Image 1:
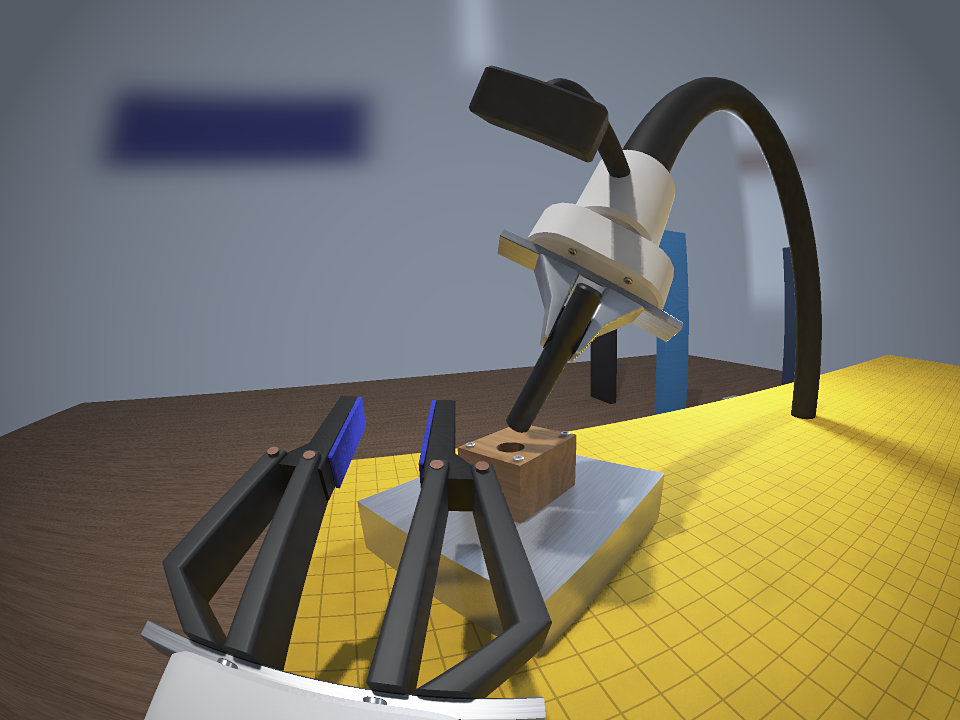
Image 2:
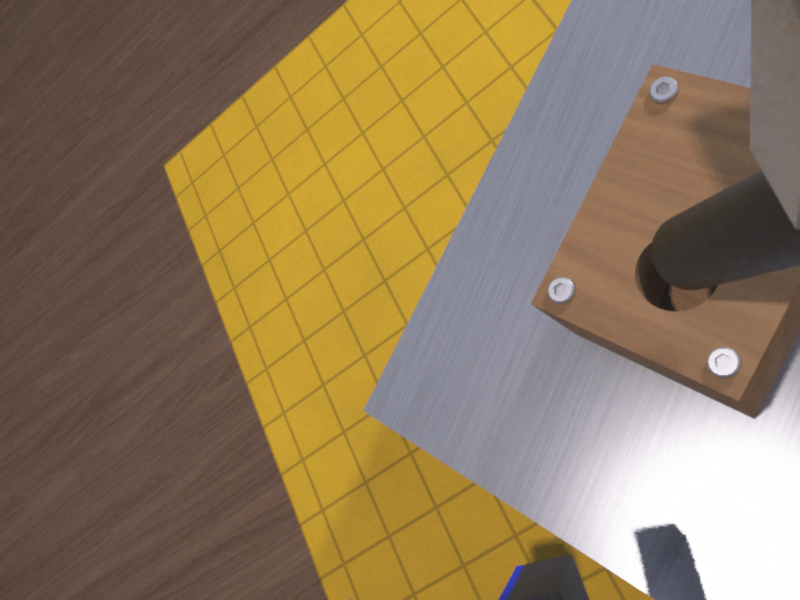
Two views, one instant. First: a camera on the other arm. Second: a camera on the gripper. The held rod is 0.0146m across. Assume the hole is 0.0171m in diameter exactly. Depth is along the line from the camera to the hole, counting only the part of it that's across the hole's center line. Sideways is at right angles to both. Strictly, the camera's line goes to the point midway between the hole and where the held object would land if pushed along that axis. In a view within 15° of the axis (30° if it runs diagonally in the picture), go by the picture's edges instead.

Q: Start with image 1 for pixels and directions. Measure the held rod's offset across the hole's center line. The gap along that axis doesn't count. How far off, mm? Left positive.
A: -3.9 mm
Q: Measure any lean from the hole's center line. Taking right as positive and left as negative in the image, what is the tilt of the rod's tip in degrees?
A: -26°
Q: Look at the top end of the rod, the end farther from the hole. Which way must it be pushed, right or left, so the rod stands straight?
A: Left
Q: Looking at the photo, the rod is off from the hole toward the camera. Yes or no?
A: Yes
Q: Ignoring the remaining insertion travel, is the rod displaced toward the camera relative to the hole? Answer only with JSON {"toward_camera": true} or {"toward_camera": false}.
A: {"toward_camera": true}
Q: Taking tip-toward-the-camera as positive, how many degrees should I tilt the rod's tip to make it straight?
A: 16 degrees
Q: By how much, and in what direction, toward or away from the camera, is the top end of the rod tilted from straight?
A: 16° toward the camera
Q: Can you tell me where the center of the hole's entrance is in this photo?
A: (510, 447)
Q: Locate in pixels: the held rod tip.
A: (516, 426)
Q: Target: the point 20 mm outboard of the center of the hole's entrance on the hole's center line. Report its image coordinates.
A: (509, 415)
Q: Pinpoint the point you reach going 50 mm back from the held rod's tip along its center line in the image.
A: (556, 354)
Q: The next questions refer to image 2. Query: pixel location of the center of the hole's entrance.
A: (677, 271)
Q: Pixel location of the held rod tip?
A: (687, 252)
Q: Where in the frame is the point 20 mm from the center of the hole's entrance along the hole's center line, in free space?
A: (658, 243)
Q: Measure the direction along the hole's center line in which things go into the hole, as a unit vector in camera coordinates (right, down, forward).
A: [0.48, 0.23, 0.85]
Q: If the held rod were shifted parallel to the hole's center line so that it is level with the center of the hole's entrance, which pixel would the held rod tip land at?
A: (697, 271)
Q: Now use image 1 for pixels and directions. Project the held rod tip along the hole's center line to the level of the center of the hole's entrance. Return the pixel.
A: (516, 447)
